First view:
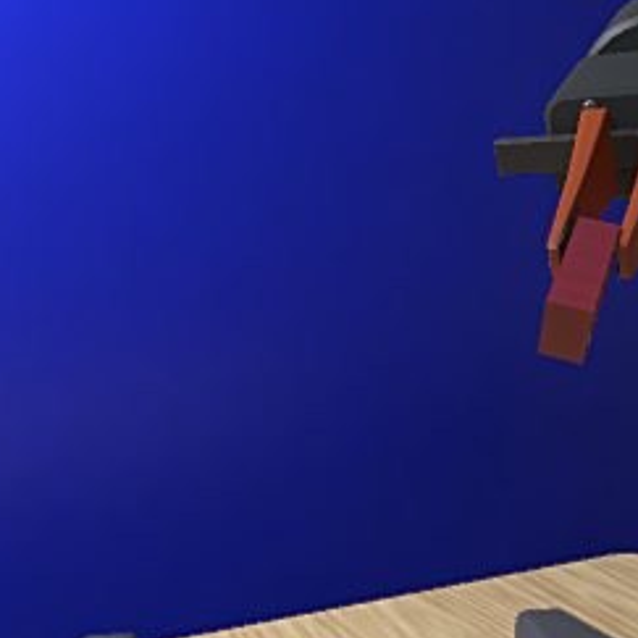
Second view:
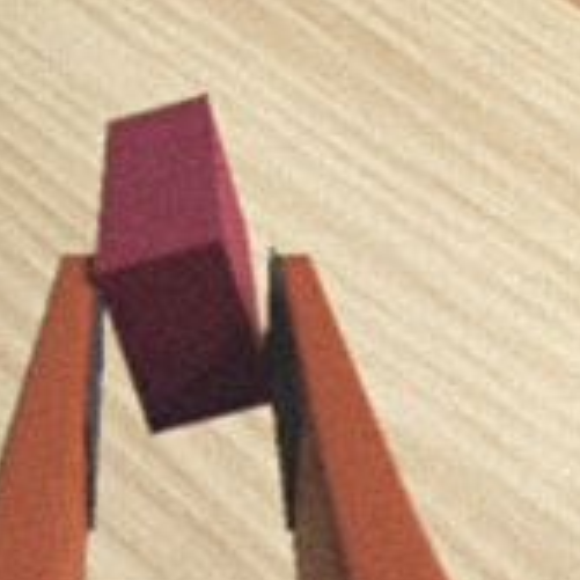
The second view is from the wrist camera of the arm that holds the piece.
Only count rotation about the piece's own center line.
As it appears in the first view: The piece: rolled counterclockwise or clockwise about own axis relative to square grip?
clockwise
